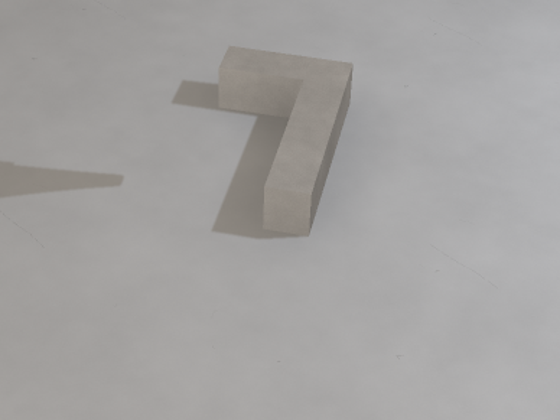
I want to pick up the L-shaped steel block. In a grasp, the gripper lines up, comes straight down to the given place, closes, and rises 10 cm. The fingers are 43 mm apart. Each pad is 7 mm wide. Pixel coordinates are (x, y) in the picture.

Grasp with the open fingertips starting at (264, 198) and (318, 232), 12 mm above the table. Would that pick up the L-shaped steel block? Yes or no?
No
